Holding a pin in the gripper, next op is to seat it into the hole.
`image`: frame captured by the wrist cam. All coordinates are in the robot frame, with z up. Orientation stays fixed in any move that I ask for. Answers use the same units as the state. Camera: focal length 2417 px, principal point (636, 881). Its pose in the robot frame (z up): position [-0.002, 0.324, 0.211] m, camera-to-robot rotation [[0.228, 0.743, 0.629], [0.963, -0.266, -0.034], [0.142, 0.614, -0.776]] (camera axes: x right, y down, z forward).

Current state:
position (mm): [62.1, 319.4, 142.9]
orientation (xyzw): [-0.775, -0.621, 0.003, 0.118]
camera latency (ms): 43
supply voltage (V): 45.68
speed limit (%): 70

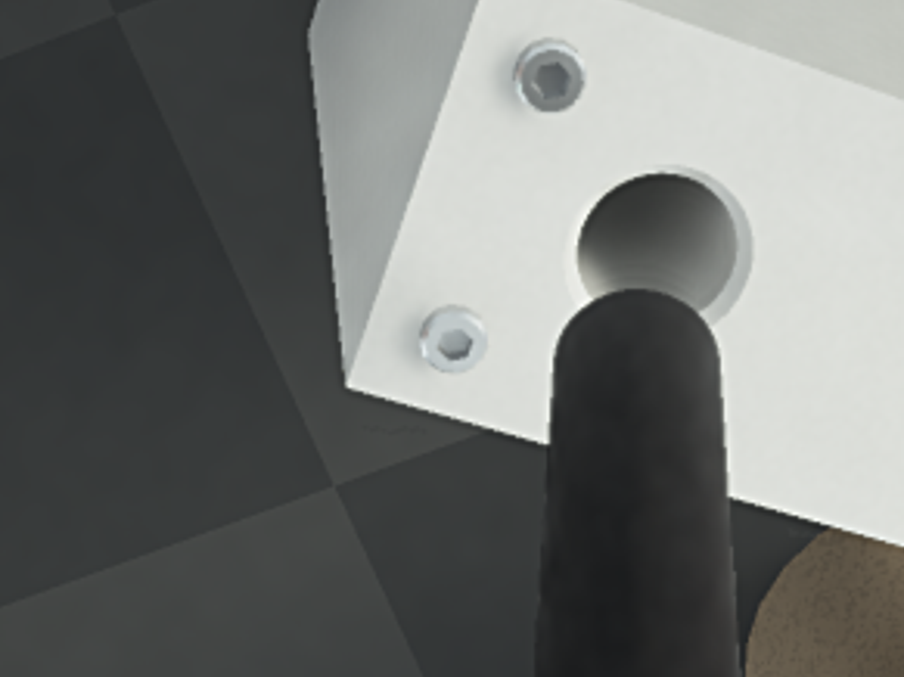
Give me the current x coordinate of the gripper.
62.1
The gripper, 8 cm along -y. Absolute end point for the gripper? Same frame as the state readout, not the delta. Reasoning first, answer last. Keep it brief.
Now at [62.1, 319.4, 142.9]
Move by [0.0, -80.0, 0.0]
x: 62.1 + 0.0 = 62.1
y: 319.4 - 80.0 = 239.4
z: 142.9 + 0.0 = 142.9
Answer: [62.1, 239.4, 142.9]
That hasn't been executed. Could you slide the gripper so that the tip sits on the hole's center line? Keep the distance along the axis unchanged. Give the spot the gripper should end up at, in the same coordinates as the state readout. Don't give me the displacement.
[63.4, 322.8, 142.9]
